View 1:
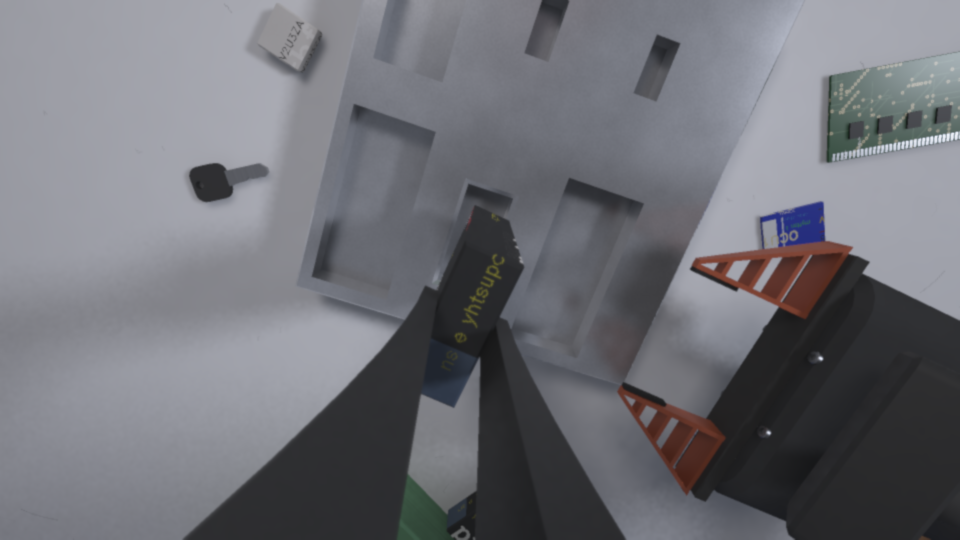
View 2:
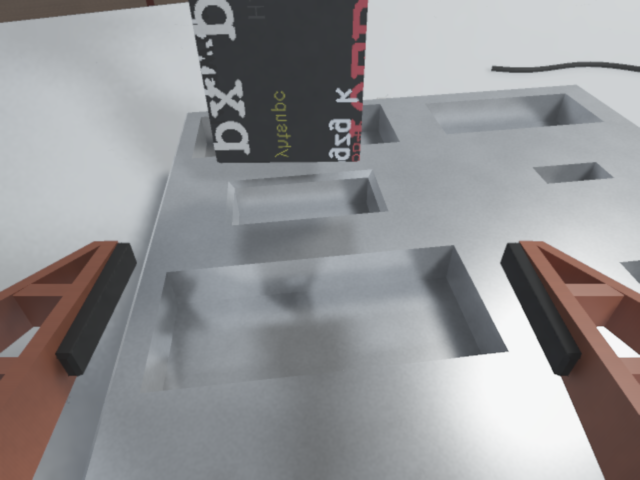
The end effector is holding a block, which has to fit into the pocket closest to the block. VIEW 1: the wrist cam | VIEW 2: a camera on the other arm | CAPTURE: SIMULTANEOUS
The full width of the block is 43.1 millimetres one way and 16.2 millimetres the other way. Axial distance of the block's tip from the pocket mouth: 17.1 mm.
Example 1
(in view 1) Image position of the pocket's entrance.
(474, 240)
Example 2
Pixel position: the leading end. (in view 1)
(471, 256)
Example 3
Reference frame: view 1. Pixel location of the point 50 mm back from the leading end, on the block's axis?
(465, 289)
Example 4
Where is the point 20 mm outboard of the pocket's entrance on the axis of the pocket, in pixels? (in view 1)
(474, 250)
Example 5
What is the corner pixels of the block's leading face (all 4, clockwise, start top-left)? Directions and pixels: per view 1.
(475, 207), (506, 221), (466, 304), (437, 291)
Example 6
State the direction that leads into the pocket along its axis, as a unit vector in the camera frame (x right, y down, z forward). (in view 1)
[0.00, -0.27, 0.96]
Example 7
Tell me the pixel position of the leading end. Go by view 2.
(289, 151)
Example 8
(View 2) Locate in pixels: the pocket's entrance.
(304, 195)
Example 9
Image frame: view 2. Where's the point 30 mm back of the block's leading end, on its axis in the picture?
(283, 51)
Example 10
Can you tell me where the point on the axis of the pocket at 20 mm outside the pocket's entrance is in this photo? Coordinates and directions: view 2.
(300, 142)
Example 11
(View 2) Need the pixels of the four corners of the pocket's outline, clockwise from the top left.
(233, 183), (368, 172), (381, 208), (230, 221)
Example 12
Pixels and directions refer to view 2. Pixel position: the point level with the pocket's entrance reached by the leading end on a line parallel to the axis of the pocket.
(293, 196)
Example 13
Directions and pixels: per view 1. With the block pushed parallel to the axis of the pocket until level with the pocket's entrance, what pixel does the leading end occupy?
(471, 247)
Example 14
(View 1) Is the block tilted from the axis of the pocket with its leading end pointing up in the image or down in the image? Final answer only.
Down
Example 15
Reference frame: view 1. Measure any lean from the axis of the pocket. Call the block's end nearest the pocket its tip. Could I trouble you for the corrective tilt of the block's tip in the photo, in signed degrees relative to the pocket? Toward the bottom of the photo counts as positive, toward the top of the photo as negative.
-2°
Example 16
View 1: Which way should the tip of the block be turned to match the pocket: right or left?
Left
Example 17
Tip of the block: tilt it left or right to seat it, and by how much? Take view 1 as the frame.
Left by 2°
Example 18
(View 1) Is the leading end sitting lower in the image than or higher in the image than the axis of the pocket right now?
Lower
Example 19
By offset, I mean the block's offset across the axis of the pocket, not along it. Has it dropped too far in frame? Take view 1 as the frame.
Yes
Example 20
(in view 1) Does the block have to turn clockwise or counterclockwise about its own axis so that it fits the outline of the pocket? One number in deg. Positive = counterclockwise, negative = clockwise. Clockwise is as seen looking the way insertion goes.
6
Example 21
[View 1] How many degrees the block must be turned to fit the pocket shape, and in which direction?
6° counterclockwise
